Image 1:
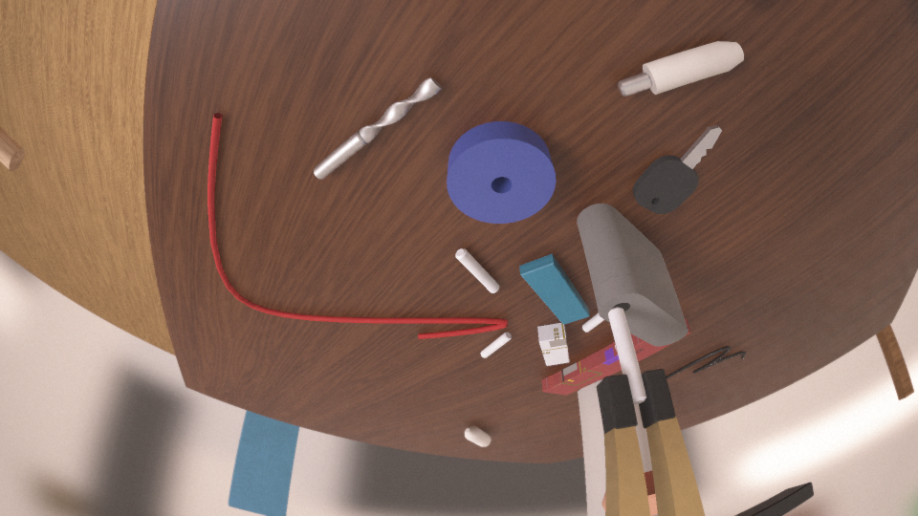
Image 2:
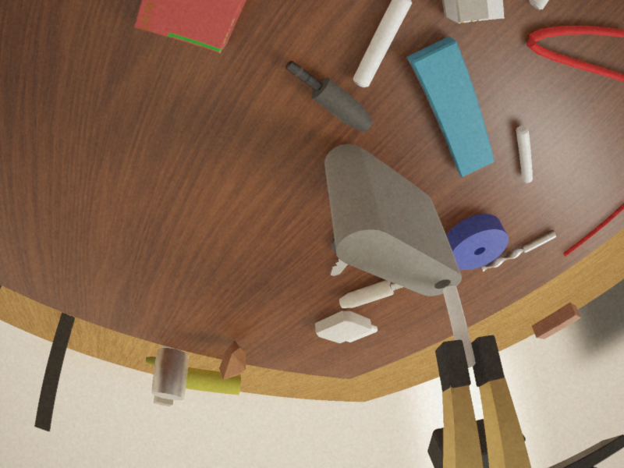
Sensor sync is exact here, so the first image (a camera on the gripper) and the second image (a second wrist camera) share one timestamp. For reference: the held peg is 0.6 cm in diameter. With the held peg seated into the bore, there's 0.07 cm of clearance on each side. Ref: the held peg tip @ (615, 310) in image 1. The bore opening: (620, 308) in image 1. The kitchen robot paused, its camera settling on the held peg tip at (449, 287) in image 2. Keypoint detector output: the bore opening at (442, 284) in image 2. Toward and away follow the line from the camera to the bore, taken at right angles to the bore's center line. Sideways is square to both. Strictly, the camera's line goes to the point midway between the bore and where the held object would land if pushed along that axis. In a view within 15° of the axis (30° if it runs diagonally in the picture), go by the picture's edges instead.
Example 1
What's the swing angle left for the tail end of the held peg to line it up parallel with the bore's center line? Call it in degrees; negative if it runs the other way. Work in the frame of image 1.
2
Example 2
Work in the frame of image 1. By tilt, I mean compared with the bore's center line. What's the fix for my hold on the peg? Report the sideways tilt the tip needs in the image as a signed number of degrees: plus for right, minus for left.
2°
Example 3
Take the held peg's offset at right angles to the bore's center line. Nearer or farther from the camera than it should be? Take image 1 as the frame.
nearer
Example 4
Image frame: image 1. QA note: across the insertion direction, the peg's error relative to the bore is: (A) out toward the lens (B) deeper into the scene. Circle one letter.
A
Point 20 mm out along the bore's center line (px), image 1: (632, 357)
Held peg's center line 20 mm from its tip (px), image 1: (628, 360)
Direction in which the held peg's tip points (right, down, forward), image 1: [-0.01, -0.76, 0.64]
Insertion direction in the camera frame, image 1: [0.03, -0.77, 0.64]
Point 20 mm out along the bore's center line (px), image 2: (455, 327)
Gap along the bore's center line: 0.0014 m
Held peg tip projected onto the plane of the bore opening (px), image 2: (448, 284)
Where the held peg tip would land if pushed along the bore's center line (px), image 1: (614, 307)
